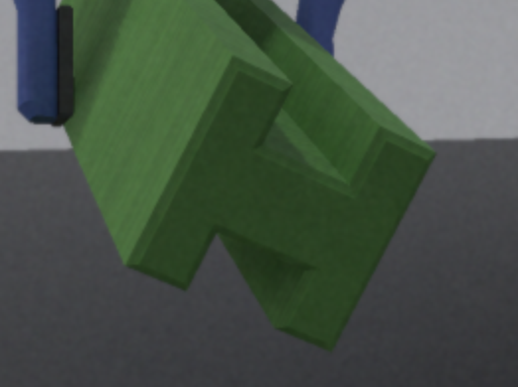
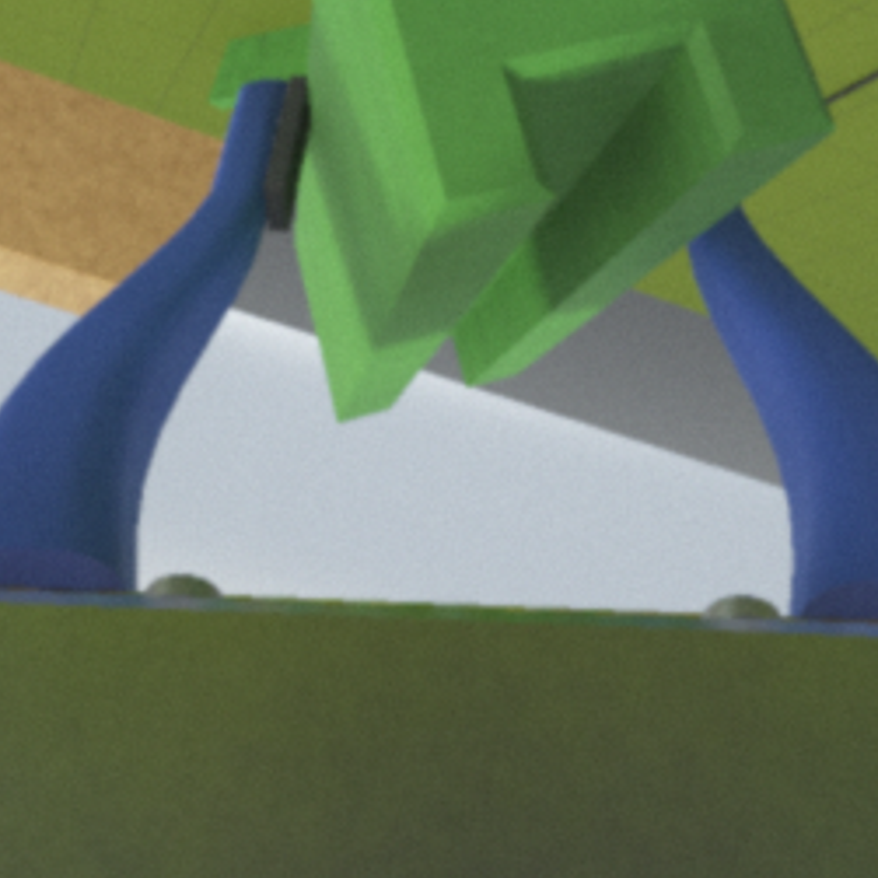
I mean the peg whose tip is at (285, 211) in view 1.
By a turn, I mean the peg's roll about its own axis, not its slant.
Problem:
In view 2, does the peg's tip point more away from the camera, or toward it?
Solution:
away
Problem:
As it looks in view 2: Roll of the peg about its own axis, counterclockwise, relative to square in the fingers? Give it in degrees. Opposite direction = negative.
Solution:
+18
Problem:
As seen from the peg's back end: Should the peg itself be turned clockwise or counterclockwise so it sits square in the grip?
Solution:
clockwise
